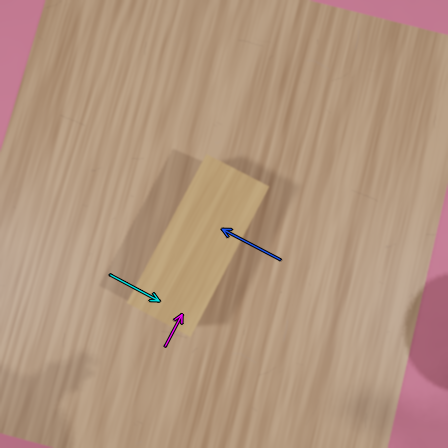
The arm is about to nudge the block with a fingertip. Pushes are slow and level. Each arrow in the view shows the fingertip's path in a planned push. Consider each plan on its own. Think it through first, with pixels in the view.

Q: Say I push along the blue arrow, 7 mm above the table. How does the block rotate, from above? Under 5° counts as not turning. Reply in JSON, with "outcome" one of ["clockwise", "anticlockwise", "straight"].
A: Center of mass: [200, 244]
Path: [280, 259] to [222, 229]
Looking along the push, its line passes 17 mm right of the center of mass.
Pushing on the right turns it counterclockwise.
Answer: {"outcome": "anticlockwise"}

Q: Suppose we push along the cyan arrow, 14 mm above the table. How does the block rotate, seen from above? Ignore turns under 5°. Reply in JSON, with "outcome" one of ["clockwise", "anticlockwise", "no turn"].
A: Center of mass: [200, 244]
Path: [110, 274] to [158, 300]
Looking along the push, its line passes 48 mm right of the center of mass.
Pushing on the right turns it counterclockwise.
Answer: {"outcome": "anticlockwise"}
